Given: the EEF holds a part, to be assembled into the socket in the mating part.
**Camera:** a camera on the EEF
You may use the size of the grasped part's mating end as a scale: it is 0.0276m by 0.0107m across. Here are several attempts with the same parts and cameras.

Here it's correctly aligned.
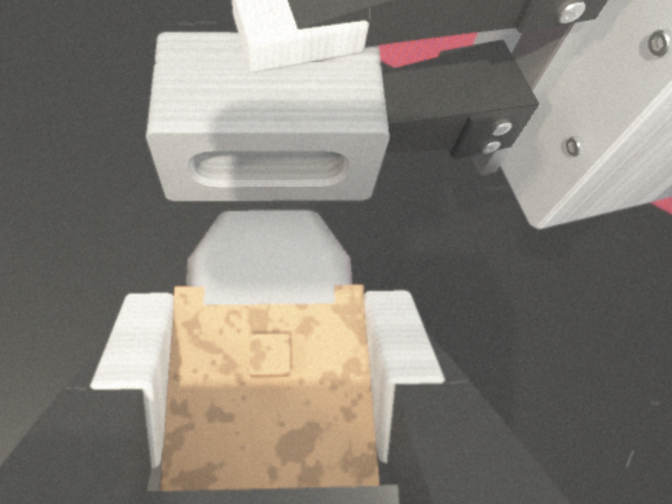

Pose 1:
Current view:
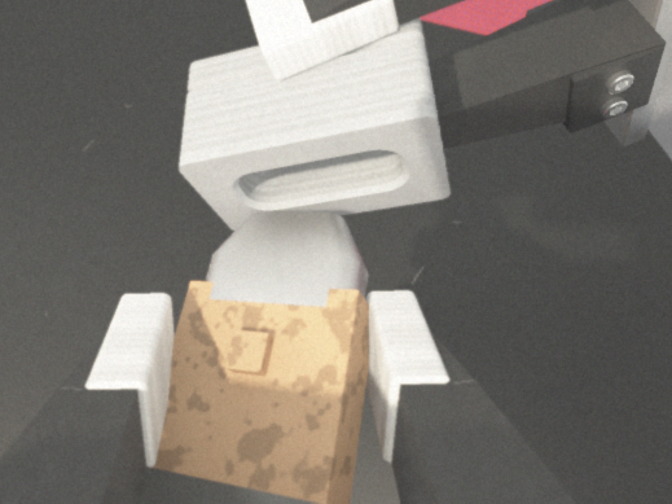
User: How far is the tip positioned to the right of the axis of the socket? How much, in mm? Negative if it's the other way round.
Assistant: -4.0

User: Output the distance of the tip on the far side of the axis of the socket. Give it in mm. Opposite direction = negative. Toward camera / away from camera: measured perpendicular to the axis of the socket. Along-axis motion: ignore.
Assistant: 8.0

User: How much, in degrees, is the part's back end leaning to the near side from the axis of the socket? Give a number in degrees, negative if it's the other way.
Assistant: -3

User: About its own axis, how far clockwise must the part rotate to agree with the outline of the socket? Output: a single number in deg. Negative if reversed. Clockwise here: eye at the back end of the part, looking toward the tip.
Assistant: 3
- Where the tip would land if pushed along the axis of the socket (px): (297, 206)

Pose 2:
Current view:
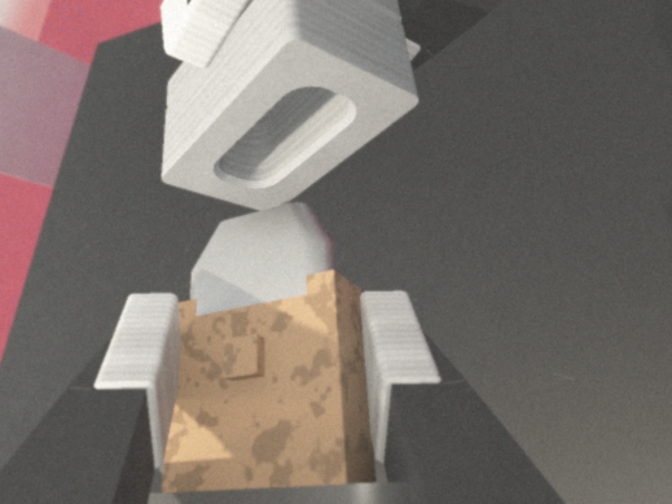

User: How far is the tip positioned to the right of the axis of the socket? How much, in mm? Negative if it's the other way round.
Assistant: -3.1

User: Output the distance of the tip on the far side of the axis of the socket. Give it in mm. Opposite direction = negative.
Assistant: 13.0

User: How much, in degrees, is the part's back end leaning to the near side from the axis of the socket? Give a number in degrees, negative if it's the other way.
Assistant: -2

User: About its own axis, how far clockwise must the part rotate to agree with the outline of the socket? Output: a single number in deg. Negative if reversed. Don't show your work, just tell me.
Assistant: -26
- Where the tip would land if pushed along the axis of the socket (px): (264, 185)

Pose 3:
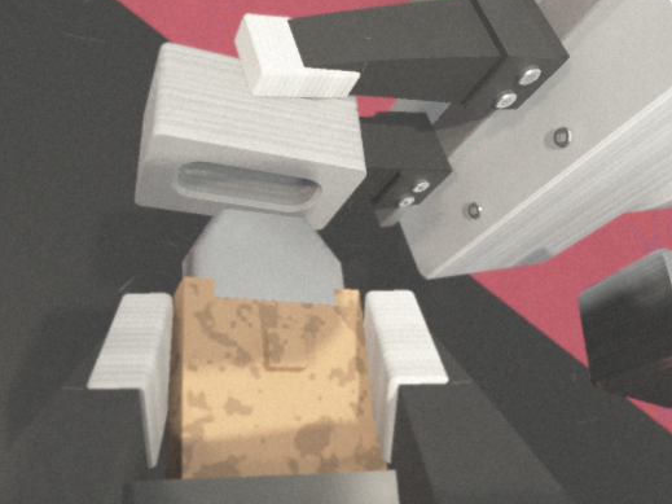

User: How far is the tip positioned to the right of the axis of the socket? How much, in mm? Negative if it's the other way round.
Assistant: 2.2

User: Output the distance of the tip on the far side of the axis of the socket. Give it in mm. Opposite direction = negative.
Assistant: -5.7

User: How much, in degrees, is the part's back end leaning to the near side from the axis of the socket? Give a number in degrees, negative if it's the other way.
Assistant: 1

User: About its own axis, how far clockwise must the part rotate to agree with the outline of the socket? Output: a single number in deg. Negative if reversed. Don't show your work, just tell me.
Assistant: -1
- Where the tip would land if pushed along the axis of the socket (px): (259, 172)

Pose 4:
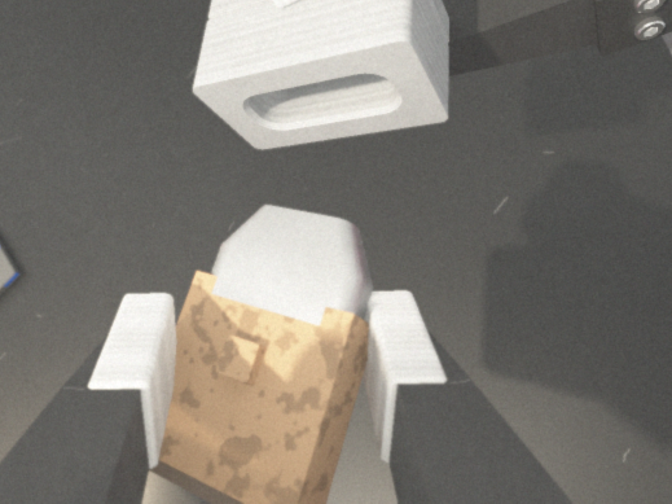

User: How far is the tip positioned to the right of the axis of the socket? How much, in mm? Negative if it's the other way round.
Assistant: 0.6

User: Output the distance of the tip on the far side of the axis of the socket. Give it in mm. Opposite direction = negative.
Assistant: 1.9

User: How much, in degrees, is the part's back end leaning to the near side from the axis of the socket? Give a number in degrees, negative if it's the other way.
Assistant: -7

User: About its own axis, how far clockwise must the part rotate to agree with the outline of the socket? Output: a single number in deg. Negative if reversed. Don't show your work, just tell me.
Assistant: -3
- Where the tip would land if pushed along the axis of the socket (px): (322, 110)

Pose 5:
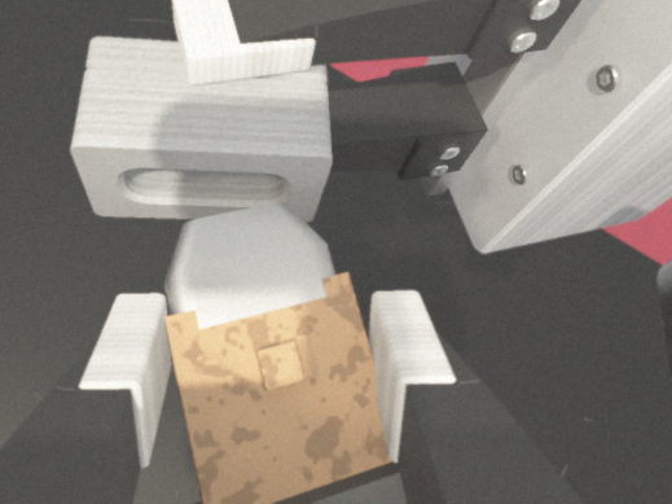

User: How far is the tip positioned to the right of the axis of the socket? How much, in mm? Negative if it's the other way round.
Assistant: 5.3

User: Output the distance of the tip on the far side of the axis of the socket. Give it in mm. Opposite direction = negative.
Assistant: -1.3

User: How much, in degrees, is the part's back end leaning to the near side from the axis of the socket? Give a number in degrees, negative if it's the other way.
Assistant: -12

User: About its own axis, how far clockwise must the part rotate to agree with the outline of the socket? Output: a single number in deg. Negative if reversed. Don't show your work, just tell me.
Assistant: -3
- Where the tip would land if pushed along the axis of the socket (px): (236, 186)

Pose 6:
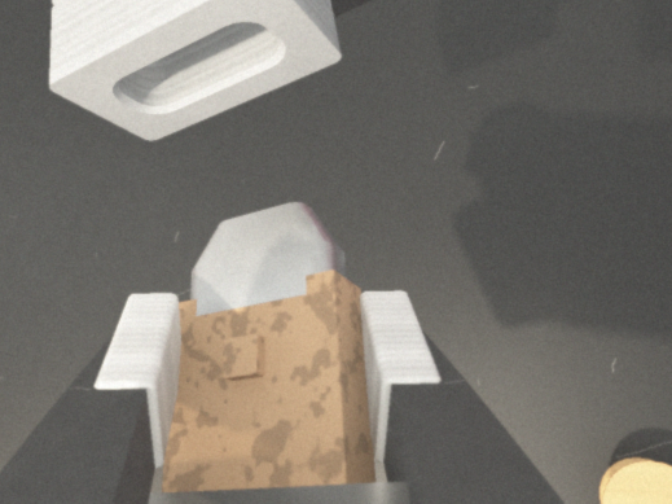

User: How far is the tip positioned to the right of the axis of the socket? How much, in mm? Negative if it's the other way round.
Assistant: 9.0

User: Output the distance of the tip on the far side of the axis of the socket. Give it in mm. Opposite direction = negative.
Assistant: 18.4

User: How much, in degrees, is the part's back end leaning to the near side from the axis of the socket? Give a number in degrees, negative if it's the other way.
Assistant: 5

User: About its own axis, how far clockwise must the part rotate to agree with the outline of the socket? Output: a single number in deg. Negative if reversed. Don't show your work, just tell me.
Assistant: -1
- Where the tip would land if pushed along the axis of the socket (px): (254, 125)

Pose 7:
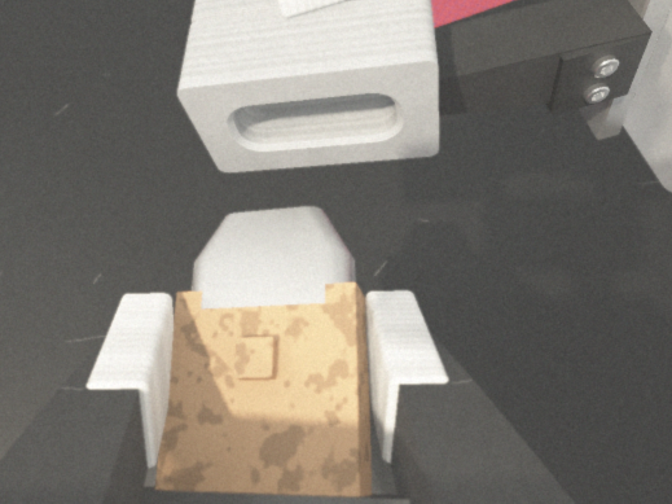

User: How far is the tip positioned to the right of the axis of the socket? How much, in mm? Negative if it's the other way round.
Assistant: -5.8

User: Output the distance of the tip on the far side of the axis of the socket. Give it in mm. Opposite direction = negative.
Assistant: 11.6

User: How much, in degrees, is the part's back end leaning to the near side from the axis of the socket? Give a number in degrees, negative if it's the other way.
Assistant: -6

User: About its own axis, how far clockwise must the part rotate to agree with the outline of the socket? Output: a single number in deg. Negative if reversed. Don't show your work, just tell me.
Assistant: 4
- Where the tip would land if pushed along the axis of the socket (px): (279, 161)
